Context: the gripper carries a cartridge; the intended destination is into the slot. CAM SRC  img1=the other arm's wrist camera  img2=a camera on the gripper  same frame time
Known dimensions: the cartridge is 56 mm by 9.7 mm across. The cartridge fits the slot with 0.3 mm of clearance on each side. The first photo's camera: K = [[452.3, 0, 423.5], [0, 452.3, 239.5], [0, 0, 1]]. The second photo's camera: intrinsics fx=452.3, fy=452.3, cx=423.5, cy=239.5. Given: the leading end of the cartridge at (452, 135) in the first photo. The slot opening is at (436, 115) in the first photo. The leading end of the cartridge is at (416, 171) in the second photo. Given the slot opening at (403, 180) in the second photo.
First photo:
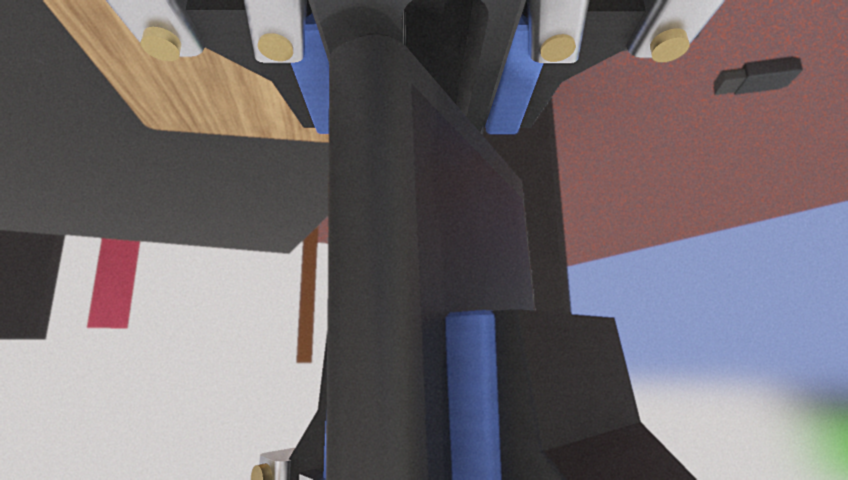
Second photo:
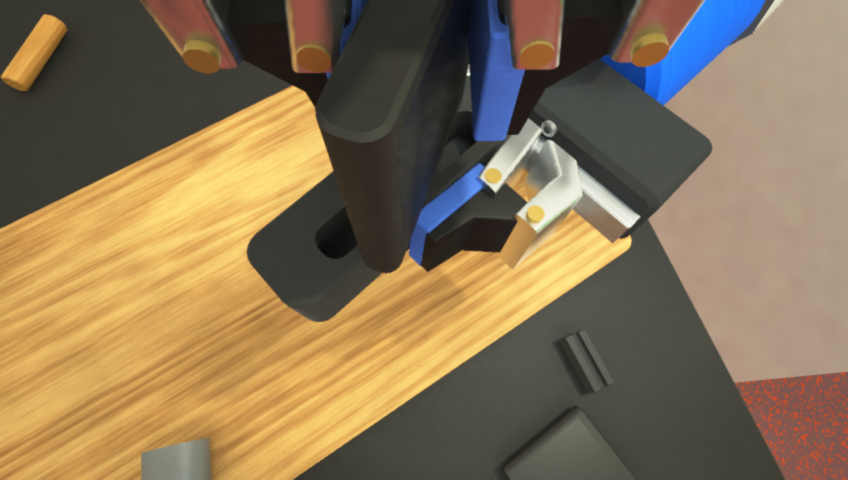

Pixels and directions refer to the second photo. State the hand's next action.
Tilt the cartridge's back end 3.2° to the left, pivoting on its leading end. Roll it 27.9° clockwise, as seen from its back end. Shift the cartridge 3.4 mm to the left. Then slide it straight in.

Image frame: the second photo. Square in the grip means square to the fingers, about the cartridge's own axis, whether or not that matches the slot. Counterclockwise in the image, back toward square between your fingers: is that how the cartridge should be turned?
Yes

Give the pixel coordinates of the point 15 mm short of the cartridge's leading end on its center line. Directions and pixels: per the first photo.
(457, 223)

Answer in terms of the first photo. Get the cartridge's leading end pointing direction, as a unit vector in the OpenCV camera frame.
[-0.04, -0.97, 0.25]

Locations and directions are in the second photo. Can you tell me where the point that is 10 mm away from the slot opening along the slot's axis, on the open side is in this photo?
(401, 161)

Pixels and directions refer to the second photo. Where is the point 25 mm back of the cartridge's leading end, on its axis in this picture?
(417, 112)

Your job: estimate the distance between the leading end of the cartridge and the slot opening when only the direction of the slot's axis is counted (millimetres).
5.0

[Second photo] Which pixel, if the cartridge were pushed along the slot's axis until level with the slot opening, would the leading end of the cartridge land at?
(416, 180)

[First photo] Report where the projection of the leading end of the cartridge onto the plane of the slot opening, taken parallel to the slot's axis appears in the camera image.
(451, 107)

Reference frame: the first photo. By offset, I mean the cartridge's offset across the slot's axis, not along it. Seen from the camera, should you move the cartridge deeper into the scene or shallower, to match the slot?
Deeper

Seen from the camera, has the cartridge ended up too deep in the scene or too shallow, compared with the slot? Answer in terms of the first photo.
Too shallow
